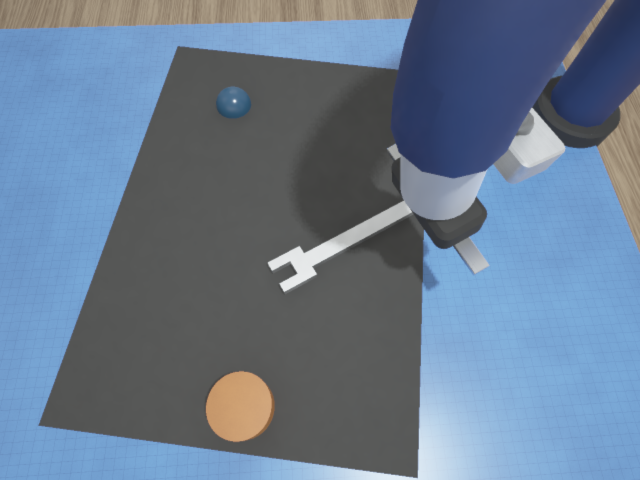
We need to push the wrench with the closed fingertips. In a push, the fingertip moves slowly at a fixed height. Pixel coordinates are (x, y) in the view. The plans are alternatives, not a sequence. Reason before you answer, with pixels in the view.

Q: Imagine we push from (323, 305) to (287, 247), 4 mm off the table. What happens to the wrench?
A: Center of mass: (349, 239)
Looking along the push, its line passes 55 mm left of the center of mass.
Pushing on the left turns it clockwise.
Answer: It slides, and turns clockwise by about 25° (seen from above).

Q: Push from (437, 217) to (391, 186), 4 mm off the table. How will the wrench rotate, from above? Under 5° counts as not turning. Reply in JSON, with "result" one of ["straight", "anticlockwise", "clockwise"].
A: Center of mass: (349, 239)
Looking along the push, its line passes 75 mm right of the center of mass.
Pushing on the right turns it counterclockwise.
Answer: {"result": "anticlockwise"}

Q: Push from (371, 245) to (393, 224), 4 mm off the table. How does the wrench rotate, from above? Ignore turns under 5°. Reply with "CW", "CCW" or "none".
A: Center of mass: (349, 239)
Looking along the push, its line passes 20 mm right of the center of mass.
The fingertip meets that side 75° from head-on, so it slides along it, and the force ends up near the center of mass.
Answer: none
